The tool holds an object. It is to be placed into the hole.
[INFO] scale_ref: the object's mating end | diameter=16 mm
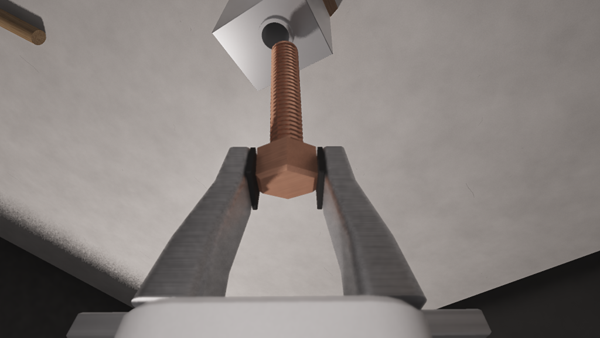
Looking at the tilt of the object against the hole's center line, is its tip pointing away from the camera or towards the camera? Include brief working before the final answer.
If it were straight, the object would be seen about 28° from end-on
It's seen about 36° from end-on
Its tail end leans 36 - 28 = 8° away from the camera, so its tip points towards the camera
Answer: towards
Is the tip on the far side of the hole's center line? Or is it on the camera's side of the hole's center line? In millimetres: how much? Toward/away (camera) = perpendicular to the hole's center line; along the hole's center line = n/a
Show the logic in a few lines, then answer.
Tip at [284, 52], hole at [275, 36]
Gap along the axis ≈ 12.5 mm
Pushed straight in, it lands at [286, 42]
Its miss has a component of 2.7 px away from the camera
Scale that way ≈ 1.62 px/mm
Offset = 2.7 / 1.62 = 1.7 mm
Answer: far side, 1.7 mm
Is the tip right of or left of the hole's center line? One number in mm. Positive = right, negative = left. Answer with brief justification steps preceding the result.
Tip at [284, 52], hole at [275, 36]
Gap along the axis ≈ 12.5 mm
Pushed straight in, it lands at [286, 42]
Its miss has a component of 11.5 px right
Scale that way ≈ 1.66 px/mm
Offset = 11.5 / 1.66 = 6.9 mm
Answer: 6.9
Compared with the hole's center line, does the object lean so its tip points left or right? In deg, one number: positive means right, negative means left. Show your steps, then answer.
Tip at [284, 52]
50 mm back along its center line: [286, 116]
If it were straight, that would be at [277, 105]
The difference has a component of 10.8 px right
At about 2.09 px/mm, that's 10.8 / 2.09 = 5.2 mm
Its tail end leans asin(5.2 / 50) = 6° that way, so its tip points left
Answer: -6
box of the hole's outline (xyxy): [261, 22, 289, 50]
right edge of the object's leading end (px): [297, 54]
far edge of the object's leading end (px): [282, 62]
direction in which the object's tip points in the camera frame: [-0.04, -0.85, 0.53]
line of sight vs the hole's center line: 26°
